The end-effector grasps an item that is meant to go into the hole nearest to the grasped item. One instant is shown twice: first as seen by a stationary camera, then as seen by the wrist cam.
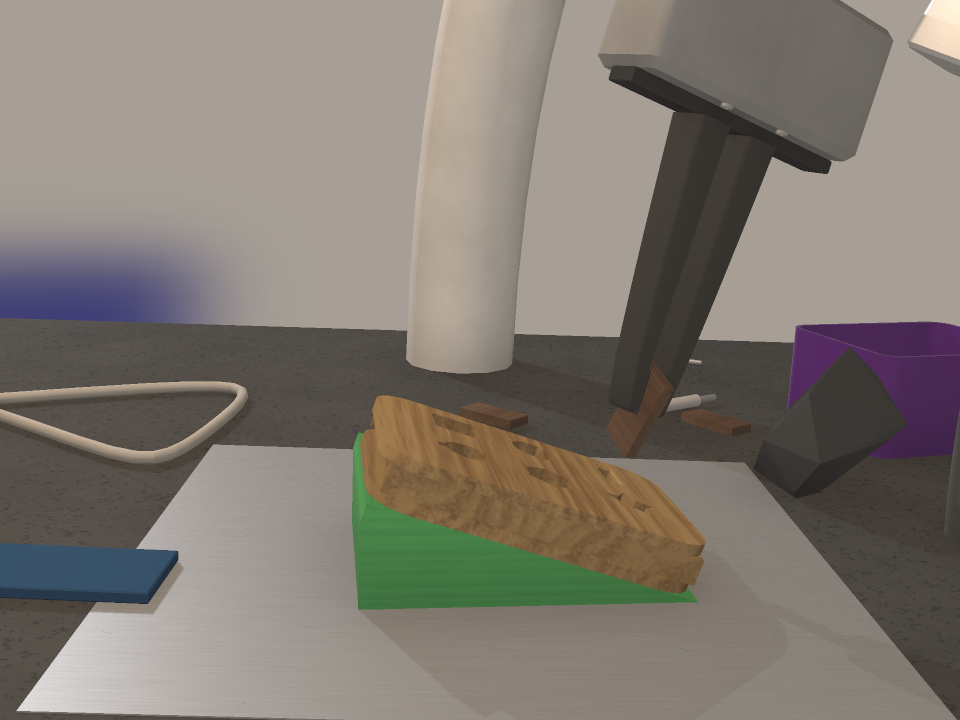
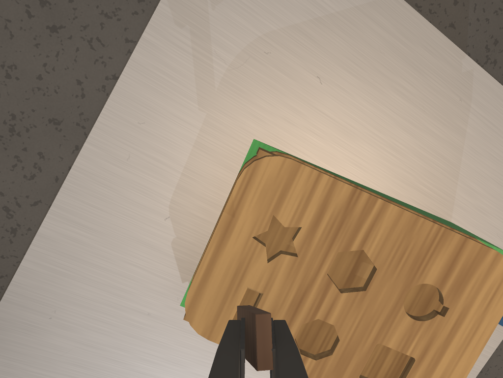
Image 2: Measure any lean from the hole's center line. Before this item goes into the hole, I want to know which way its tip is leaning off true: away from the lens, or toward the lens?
Away from the lens
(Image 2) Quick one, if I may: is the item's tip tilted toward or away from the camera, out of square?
Away
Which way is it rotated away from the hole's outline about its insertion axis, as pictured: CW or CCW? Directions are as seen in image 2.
CCW
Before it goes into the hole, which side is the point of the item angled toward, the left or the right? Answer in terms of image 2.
It's angled toward the left.
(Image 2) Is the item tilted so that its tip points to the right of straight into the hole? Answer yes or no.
no
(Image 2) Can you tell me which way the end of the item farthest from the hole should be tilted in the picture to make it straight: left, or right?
Left
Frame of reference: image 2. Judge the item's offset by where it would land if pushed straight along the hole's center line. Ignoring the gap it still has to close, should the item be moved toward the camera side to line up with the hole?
Yes
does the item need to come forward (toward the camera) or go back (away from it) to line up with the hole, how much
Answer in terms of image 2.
forward, 0.9 mm
